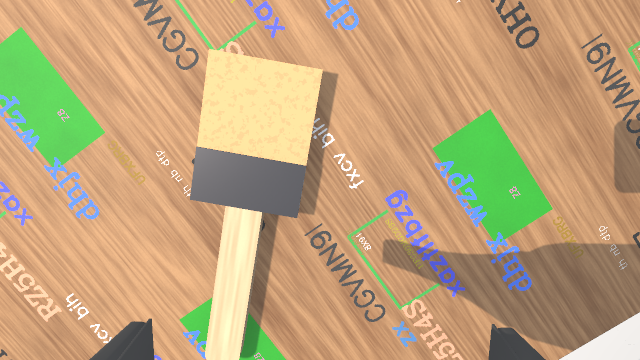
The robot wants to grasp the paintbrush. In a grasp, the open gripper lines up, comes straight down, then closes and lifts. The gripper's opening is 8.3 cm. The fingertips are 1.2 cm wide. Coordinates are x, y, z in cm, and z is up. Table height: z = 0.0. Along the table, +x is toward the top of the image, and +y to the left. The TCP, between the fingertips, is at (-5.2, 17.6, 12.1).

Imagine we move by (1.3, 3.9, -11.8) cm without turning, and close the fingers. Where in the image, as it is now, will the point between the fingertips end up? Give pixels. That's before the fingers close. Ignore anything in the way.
(244, 189)

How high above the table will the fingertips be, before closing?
0.3 cm

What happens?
It's held firmly, and lifts cleanly.

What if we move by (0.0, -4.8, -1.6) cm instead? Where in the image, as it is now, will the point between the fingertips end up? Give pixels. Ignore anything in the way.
(491, 312)
